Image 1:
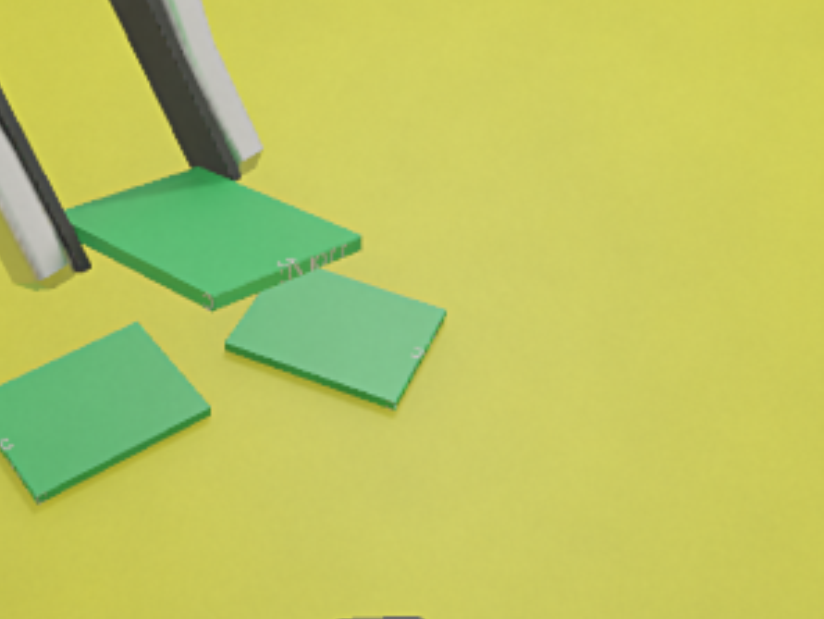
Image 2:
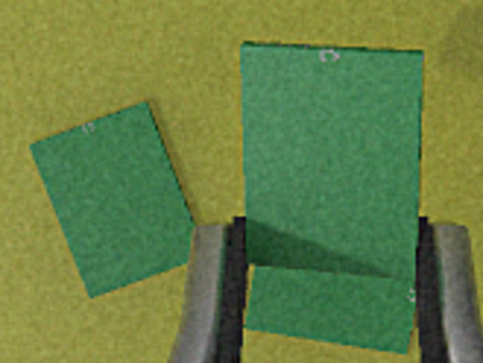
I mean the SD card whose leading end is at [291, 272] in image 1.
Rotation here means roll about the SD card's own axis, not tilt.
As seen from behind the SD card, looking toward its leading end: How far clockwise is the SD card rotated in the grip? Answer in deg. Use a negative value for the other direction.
-11.9
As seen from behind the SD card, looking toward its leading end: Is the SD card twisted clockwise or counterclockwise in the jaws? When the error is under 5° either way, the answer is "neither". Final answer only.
counterclockwise
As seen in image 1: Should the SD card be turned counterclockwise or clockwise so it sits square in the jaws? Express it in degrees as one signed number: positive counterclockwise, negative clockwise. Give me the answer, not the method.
11.9
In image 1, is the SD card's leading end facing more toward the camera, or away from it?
toward
